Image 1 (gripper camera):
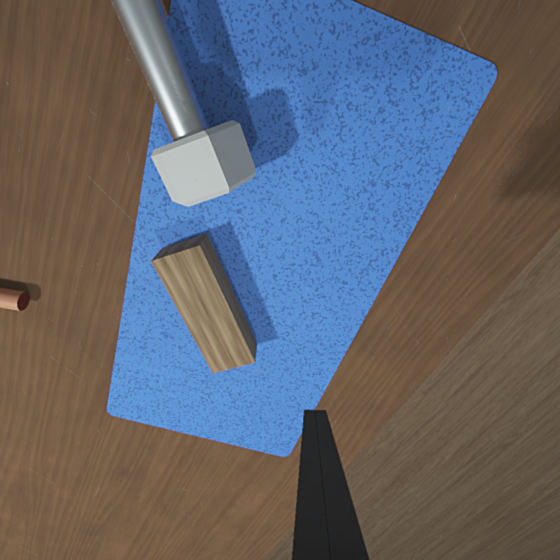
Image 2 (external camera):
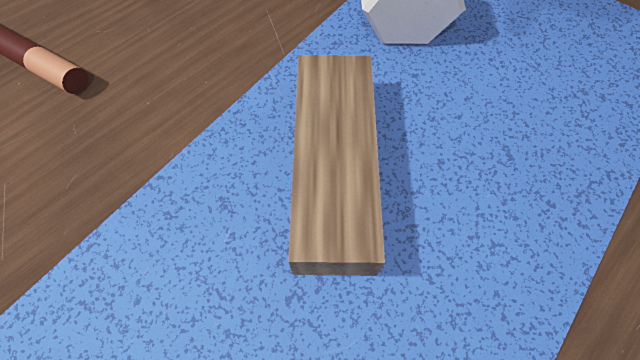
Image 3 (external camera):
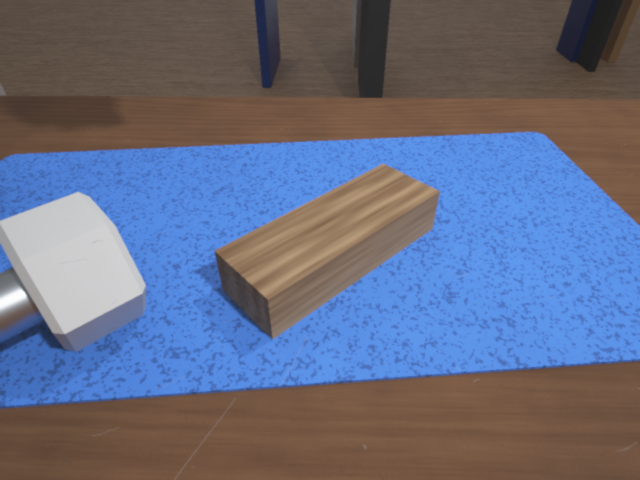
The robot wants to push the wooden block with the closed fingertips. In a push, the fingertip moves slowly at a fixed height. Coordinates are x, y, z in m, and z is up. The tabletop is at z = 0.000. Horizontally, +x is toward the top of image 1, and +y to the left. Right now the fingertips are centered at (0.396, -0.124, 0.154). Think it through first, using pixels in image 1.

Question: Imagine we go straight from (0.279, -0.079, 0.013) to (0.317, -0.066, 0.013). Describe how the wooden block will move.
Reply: Center of mass: (210, 307)
Path: (248, 383) to (232, 351)
The line of the push goes through the center of mass.
That leaves almost no lever to turn it.
Answer: It slides along with almost no turn.
